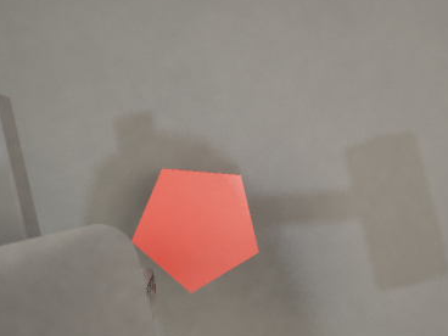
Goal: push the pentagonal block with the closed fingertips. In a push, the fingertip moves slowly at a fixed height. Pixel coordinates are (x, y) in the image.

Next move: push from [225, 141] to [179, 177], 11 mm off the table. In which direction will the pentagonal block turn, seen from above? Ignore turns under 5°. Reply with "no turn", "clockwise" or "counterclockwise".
counterclockwise
